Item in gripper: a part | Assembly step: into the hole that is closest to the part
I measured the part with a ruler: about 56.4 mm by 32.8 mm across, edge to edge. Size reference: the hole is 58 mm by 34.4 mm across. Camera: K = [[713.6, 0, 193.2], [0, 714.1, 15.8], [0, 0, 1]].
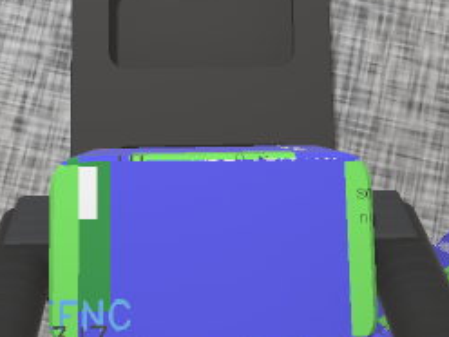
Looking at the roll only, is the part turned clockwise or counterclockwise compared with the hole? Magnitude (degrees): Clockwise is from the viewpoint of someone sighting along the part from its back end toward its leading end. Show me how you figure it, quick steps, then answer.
Across its leading end, its midline runs from (81, 225) to (333, 221)
Matched to the hole, that would run from (81, 225) to (333, 221)
So it's rolled about 0°
So: 0°

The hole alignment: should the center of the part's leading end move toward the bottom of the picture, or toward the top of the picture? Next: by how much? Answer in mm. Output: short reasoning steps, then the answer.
Leading end at (207, 223), hole at (204, 202)
Gap along the axis ≈ 62.5 mm
Pushed straight in, it lands at (202, 192)
Its miss has a component of 10.1 px toward the top of the picture
Scale that way ≈ 3.39 px/mm
Offset = 10.1 / 3.39 = 3.0 mm
So: 3.0 mm down

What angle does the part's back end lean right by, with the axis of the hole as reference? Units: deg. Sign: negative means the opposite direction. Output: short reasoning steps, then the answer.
Leading end at (207, 223)
30 mm back along its center line: (211, 249)
If it were straight, that would be at (211, 250)
The difference has a component of 0.2 px right
At about 5.72 px/mm, that's 0.2 / 5.72 = 0.0 mm
Its back end leans asin(0.0 / 30) = 0° that way
So: 0
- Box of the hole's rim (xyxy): [108, 143, 301, 262]
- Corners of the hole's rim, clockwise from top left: (108, 146), (297, 143), (301, 259), (108, 262)
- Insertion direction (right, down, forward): [0.00, 0.14, 0.99]
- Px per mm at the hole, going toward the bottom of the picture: 3.4
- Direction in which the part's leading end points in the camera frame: [-0.01, 0.14, 0.99]
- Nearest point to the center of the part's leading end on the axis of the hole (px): (209, 238)
